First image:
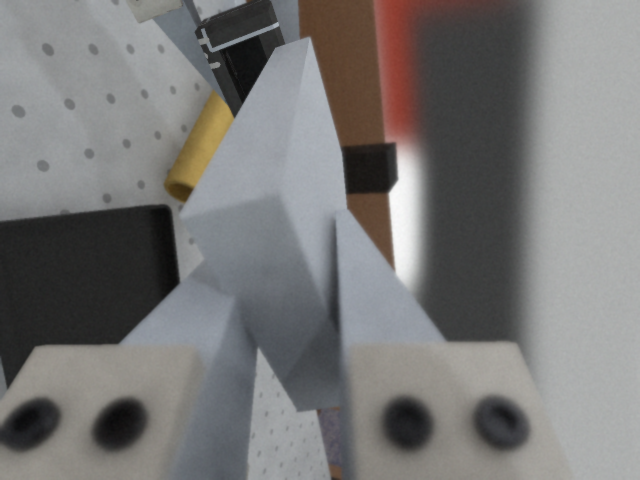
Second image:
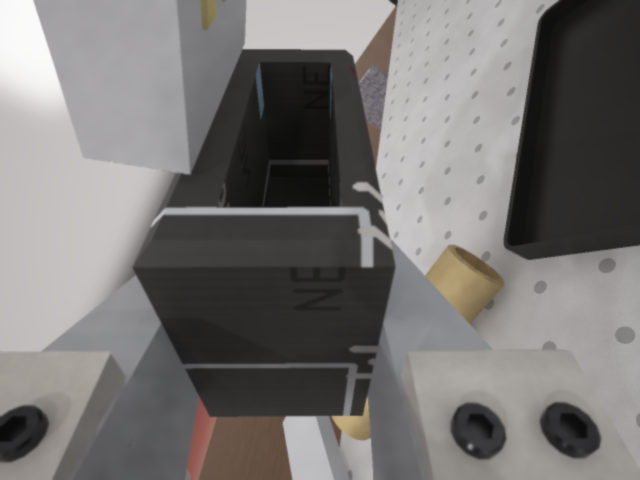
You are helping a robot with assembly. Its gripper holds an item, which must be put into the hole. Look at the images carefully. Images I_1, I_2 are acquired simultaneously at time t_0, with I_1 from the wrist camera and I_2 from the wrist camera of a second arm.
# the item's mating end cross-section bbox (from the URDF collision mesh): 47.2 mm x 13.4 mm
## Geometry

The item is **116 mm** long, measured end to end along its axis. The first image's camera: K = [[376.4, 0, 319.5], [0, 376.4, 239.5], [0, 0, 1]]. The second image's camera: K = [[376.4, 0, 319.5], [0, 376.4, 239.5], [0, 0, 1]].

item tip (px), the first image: [311, 104]
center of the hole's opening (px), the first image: [264, 106]
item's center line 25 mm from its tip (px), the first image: [309, 126]
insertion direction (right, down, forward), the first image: [-0.17, -0.57, 0.80]
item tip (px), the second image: [185, 86]
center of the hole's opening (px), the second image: [289, 114]
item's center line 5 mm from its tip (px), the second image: [183, 57]
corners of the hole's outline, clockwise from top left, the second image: [259, 62], [330, 62], [342, 207], [216, 207]
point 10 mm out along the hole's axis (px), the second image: [286, 52]
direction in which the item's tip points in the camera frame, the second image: [-0.18, 0.67, 0.72]
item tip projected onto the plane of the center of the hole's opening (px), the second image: [189, 102]
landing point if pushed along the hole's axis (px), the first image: [310, 102]

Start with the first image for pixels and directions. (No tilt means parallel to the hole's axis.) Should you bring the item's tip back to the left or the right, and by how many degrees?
The left, 10°

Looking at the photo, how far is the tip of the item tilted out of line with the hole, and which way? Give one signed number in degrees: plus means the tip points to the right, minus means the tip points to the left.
10°

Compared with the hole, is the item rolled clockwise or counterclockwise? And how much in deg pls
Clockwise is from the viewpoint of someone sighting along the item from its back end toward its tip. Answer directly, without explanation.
1° clockwise

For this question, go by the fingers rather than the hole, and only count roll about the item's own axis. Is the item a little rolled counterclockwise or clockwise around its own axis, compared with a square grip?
counterclockwise

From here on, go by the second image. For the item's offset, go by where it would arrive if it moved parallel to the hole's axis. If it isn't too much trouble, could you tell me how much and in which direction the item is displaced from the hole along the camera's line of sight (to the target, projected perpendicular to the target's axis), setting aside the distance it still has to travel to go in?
9 mm away from the camera

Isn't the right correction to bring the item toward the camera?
Yes

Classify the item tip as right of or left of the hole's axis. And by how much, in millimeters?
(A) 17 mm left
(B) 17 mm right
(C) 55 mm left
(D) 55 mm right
A
